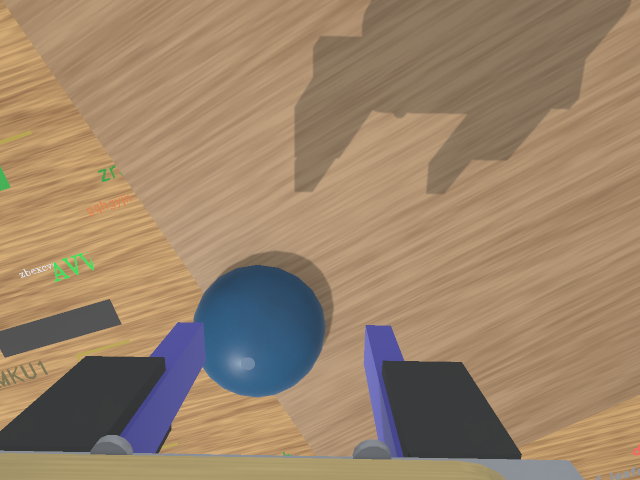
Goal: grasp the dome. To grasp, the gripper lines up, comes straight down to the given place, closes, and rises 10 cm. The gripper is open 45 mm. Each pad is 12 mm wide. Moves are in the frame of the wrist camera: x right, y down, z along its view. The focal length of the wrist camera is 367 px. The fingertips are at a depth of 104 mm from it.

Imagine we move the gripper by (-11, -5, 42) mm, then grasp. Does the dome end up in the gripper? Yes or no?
No

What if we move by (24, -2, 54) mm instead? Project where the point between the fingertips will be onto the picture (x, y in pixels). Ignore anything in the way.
(352, 303)

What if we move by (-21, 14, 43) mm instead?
(241, 346)

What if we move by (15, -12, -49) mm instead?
(353, 350)
